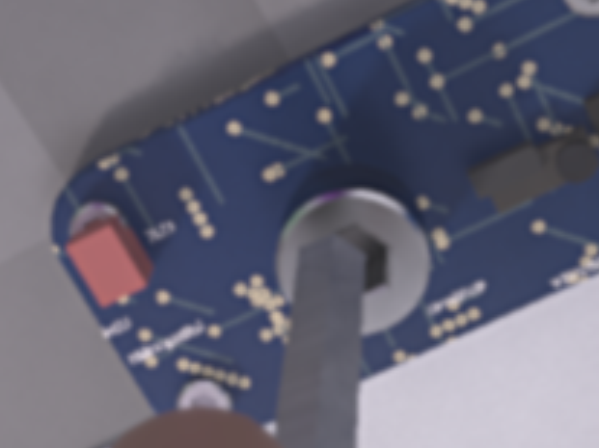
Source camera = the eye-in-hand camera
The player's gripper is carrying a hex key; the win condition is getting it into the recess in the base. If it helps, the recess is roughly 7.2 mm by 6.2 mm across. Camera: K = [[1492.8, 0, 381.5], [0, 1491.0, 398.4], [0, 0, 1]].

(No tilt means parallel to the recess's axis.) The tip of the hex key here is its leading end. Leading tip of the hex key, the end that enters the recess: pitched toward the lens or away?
Toward the lens
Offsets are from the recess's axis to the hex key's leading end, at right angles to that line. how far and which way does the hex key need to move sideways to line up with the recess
2.0 mm right
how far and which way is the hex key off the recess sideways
2.0 mm left
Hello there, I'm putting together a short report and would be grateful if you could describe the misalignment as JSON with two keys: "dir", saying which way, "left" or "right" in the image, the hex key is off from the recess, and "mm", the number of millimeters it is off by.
{"dir": "left", "mm": 2.0}
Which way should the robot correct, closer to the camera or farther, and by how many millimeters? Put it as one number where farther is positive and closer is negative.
+1.9 mm
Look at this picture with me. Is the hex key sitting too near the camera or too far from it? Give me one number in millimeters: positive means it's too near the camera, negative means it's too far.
+1.9 mm
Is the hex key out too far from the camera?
No
